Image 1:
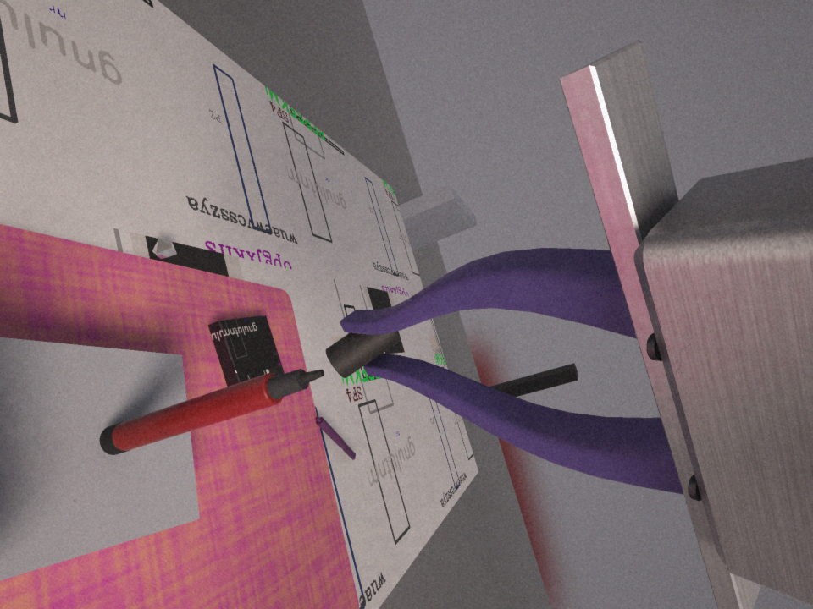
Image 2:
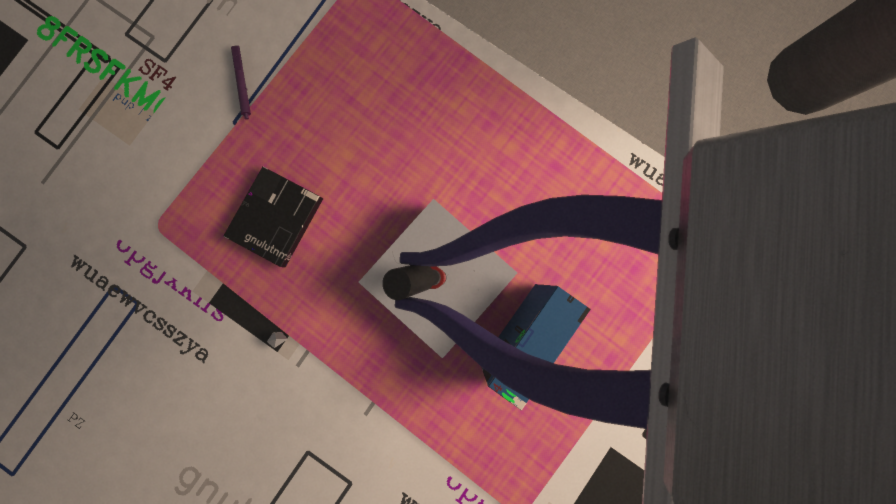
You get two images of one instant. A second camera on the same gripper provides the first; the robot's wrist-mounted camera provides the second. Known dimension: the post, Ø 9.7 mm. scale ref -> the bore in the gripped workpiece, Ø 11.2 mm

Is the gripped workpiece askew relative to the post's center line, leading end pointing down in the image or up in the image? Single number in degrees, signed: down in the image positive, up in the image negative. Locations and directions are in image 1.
16
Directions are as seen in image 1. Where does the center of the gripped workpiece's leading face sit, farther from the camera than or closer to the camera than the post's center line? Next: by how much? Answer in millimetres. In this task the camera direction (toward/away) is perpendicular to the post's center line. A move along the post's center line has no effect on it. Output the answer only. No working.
farther, 3.8 mm
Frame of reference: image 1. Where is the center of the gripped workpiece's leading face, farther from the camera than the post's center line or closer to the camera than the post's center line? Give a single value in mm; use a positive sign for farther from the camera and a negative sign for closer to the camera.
3.8
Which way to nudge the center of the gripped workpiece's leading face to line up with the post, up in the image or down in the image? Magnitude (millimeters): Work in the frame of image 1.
down, 1.8 mm
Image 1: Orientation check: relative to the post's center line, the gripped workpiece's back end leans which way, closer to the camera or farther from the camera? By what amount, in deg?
farther, 15°
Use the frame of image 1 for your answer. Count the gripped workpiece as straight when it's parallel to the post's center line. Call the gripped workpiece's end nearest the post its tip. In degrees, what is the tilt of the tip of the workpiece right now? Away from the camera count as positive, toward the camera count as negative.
-15°
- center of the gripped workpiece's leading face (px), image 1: [335, 363]
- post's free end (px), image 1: [322, 372]
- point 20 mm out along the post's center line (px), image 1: [364, 359]
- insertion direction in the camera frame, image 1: [-0.90, 0.31, 0.30]
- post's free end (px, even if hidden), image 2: [430, 277]
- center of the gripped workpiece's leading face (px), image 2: [422, 277]
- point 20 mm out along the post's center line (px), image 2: [428, 277]
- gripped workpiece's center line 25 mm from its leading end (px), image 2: [399, 283]
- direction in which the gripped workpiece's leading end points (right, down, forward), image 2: [0.36, -0.06, 0.93]
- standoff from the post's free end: 4.9 mm
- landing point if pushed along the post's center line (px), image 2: [422, 277]
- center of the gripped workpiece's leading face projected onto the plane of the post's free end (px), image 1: [325, 367]
